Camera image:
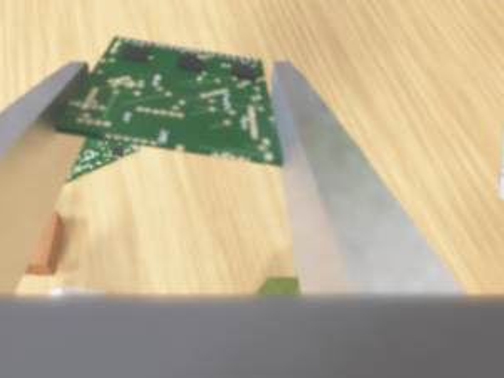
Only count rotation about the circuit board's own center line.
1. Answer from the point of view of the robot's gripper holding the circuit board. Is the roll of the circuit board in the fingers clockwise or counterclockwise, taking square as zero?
clockwise

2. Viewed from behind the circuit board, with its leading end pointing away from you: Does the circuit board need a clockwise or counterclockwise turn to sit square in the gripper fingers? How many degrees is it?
counterclockwise, 10 deg
